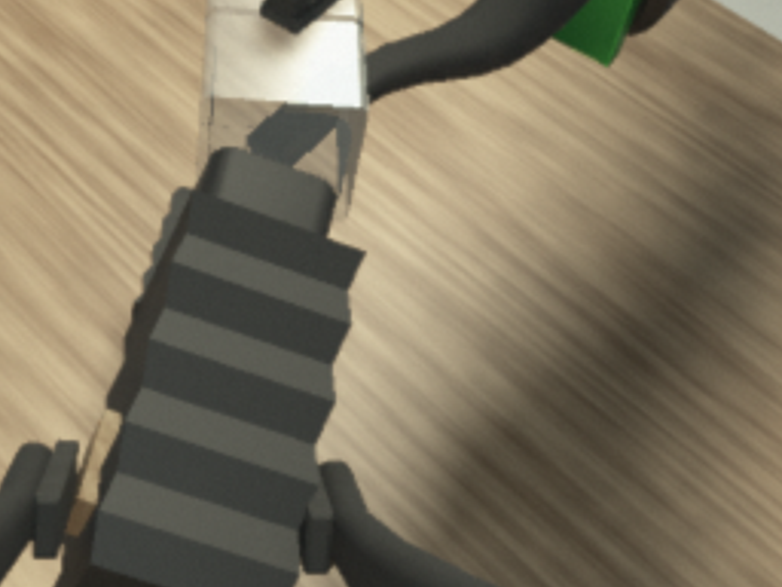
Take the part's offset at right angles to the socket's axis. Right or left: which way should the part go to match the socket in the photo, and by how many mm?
Right, 1.9 mm
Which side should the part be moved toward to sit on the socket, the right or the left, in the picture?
right
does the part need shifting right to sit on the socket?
yes
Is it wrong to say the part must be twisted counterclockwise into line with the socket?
No
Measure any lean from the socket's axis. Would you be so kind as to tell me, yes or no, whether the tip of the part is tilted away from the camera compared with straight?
No
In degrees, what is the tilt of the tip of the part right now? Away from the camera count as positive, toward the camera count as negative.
-7°
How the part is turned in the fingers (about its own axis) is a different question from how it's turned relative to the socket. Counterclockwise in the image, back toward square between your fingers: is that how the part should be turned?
Yes
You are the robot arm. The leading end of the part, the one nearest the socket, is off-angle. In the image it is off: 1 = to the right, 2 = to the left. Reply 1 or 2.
1
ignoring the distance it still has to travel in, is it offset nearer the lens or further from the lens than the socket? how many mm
nearer the lens, 4.3 mm
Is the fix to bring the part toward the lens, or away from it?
Away from the lens, 4.3 mm.
